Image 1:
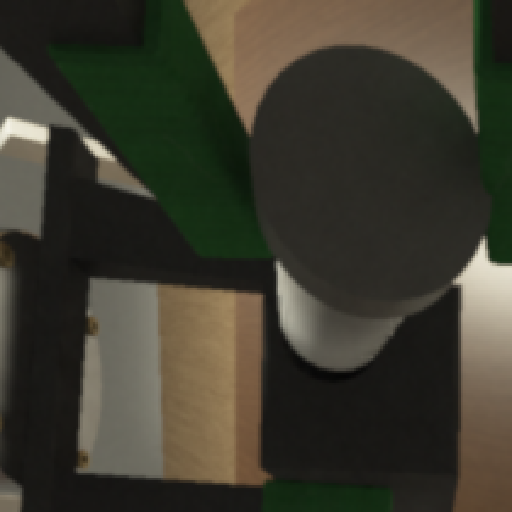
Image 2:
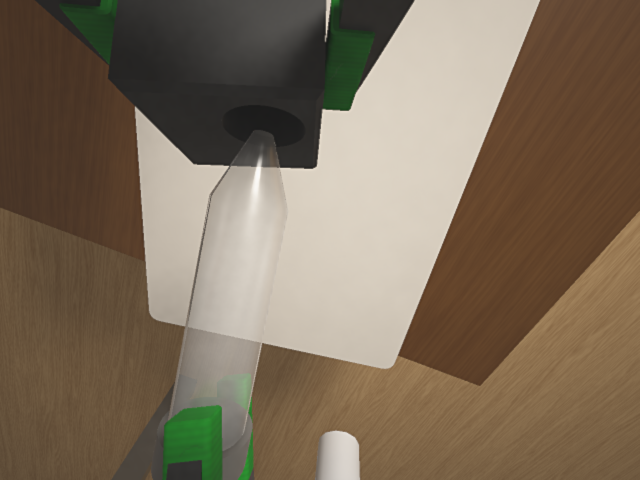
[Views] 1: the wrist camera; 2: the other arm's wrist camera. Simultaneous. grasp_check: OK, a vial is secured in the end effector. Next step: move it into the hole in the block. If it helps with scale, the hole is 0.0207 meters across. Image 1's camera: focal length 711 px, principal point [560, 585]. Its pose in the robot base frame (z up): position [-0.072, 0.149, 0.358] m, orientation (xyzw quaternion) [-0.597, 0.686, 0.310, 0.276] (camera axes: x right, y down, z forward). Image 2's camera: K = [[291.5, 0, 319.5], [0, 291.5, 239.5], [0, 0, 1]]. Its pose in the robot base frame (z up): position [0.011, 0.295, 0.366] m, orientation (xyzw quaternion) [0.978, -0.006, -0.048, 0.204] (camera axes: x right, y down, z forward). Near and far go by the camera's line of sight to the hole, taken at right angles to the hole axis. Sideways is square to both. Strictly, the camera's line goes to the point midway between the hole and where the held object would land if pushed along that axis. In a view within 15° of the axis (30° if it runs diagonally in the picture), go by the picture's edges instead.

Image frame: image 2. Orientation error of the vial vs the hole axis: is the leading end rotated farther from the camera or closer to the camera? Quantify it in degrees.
Closer, 13°
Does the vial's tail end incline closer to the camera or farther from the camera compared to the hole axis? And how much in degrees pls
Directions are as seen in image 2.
Farther, 13°
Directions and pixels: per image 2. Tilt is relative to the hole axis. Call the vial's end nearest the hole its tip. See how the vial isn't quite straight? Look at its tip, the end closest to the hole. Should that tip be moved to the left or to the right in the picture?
Left
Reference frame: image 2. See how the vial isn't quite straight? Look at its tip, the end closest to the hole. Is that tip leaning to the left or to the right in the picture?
Right
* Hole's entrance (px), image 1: [331, 335]
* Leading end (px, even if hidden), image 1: [329, 333]
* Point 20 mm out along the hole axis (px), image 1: [315, 295]
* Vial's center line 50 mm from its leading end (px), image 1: [348, 273]
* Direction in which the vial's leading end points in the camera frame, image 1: [-0.36, -0.15, 0.92]
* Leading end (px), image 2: [263, 133]
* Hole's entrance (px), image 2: [264, 128]
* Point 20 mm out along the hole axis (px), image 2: [261, 206]
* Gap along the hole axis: 1.3 mm
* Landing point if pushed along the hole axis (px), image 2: [264, 128]
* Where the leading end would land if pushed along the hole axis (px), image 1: [330, 335]
